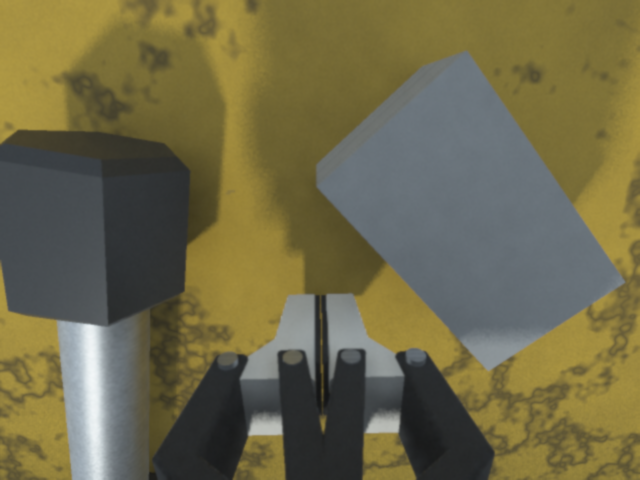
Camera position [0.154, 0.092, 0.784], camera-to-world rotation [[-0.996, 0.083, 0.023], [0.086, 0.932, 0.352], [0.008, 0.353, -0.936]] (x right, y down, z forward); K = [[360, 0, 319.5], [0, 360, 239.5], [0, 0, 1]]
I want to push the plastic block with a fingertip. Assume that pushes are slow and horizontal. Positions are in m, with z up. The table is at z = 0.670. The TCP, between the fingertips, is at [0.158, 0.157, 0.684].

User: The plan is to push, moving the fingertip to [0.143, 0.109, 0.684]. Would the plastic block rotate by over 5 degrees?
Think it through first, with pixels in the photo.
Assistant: The push goes from [321, 318] to [362, 165].
In the photo, it goes mostly up.
The center of mass is at [454, 217]. Projected to the push's height, it's at [451, 214].
The push's line passes left of the center of mass.
Pushing up, left of the center of mass, turns it clockwise.
Answer: Yes.

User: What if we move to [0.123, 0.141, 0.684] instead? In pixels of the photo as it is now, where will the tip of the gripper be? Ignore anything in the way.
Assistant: [429, 262]

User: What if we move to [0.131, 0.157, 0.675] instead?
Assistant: [398, 298]

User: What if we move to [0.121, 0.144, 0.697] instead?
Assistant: [453, 294]
